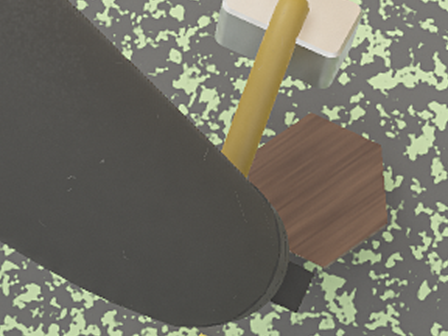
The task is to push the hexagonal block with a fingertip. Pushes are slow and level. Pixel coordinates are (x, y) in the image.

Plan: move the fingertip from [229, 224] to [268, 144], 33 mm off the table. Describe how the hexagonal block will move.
It slides, and turns clockwise by about 25° (seen from above).
